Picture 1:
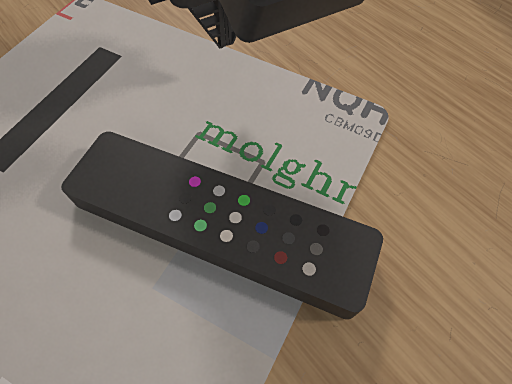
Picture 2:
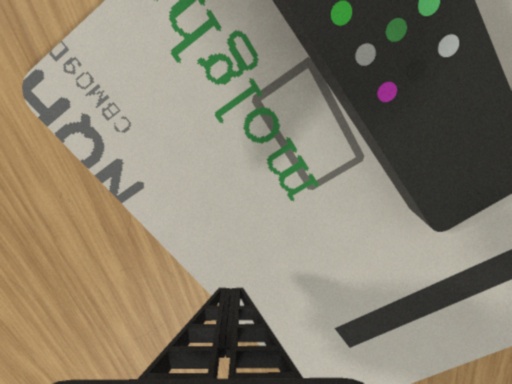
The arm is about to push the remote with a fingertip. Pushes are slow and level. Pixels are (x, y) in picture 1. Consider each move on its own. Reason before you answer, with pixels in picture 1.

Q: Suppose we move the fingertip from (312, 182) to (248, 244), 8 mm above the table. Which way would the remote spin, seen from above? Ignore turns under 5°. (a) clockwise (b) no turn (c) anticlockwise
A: Center of mass: (217, 217)
Looking along the push, its line passes 25 mm left of the center of mass.
Pushing on the left turns it clockwise.
Answer: a

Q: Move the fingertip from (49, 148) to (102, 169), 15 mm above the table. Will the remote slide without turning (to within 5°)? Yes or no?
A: Center of mass: (217, 217)
The line of the push goes through the center of mass.
That leaves almost no lever to turn it.
Answer: Yes

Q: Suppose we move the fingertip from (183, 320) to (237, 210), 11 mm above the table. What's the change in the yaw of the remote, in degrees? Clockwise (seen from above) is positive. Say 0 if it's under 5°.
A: Center of mass: (217, 217)
Looking along the push, its line passes 9 mm right of the center of mass.
Pushing on the right turns it counterclockwise.
Answer: -23

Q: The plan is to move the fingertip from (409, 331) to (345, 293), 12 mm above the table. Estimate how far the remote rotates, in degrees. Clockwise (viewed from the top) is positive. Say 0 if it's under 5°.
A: Center of mass: (217, 217)
Looking along the push, its line passes 1 mm left of the center of mass.
That leaves almost no lever to turn it.
Answer: 0
